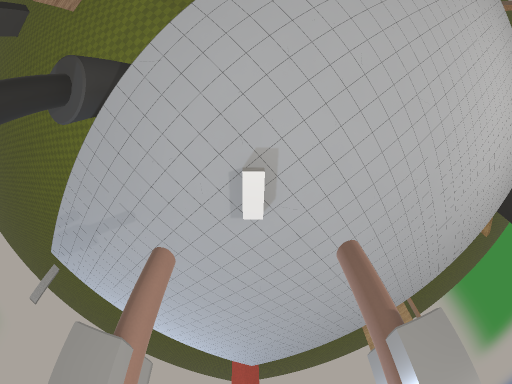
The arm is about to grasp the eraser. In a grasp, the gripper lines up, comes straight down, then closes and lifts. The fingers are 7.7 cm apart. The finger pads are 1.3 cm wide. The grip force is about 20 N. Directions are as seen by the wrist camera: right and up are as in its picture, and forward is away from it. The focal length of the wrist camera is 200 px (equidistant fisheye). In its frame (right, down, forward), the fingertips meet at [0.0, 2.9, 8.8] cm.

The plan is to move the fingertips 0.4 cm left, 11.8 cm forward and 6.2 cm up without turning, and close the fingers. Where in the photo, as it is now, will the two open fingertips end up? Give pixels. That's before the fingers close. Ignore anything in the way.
[215, 162] and [289, 159]

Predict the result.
The fingers miss it, and close on air.
